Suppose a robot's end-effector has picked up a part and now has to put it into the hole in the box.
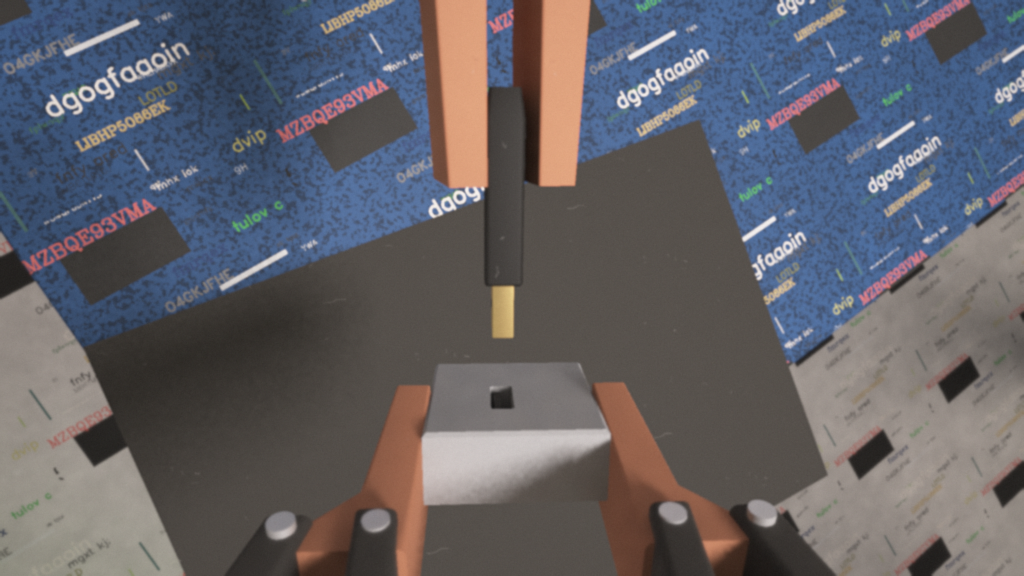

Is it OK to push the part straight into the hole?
Yes. It's lined up and straight, so push it straight in.
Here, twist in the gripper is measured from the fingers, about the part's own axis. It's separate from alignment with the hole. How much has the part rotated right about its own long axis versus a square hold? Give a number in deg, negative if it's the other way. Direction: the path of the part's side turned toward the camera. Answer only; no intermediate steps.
-12
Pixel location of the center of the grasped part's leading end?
(501, 330)
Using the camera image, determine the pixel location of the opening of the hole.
(501, 397)
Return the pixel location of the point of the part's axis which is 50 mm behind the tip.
(503, 96)
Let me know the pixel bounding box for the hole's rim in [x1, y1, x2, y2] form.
[489, 386, 514, 409]
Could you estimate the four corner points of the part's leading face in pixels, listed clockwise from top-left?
(491, 322), (510, 322), (513, 338), (492, 338)
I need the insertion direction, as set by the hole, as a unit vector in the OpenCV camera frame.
[-0.01, 0.97, 0.24]
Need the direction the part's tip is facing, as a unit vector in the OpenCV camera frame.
[-0.01, 0.97, 0.24]
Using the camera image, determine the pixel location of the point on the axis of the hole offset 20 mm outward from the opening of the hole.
(501, 313)
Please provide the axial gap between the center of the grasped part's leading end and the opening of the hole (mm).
16.2 mm
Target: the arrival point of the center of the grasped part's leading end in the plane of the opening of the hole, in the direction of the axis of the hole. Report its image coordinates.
(501, 397)
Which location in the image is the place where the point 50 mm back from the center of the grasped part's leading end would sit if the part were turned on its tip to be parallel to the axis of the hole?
(502, 96)
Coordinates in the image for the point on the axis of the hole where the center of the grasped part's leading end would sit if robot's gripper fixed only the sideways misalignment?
(501, 329)
